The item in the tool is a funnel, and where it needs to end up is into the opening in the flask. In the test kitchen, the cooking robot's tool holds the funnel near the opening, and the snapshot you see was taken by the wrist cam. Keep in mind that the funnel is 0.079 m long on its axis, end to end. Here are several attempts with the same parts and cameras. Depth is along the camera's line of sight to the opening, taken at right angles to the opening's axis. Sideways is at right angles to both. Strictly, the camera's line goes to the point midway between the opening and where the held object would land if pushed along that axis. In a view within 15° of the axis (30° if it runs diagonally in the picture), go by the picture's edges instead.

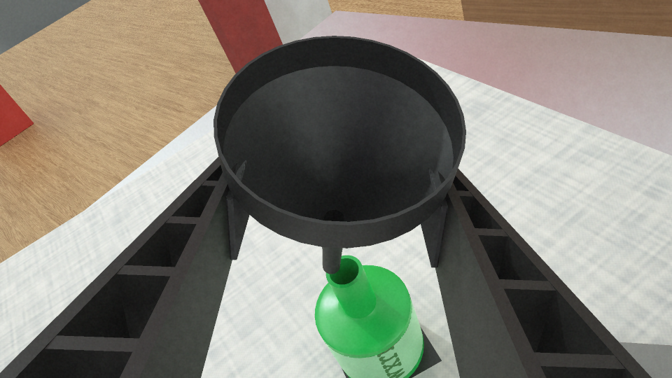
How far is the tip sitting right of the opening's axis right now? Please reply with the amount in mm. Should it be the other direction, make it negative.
-3.4
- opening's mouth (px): (344,271)
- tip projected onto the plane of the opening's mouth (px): (334,272)

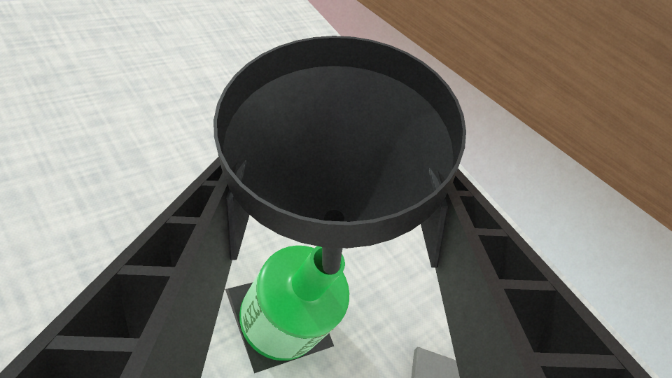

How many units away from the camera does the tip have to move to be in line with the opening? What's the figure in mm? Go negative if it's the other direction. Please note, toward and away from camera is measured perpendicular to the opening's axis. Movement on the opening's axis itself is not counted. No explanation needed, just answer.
4.3
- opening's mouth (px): (327,260)
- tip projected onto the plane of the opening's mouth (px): (326,272)

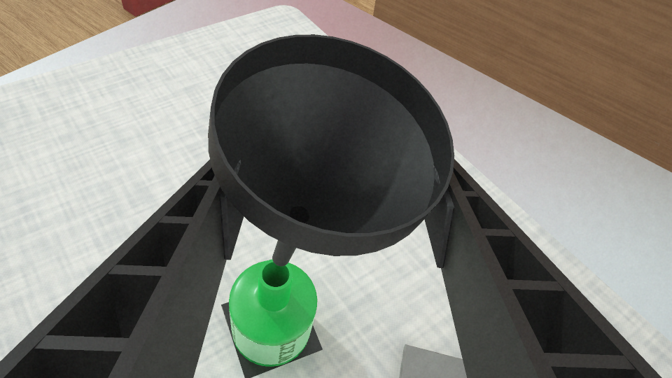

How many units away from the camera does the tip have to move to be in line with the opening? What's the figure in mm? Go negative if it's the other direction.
5.8

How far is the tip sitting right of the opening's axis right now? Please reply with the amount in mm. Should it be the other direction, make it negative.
1.5
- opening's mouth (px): (275,274)
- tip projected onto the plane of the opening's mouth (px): (278,287)
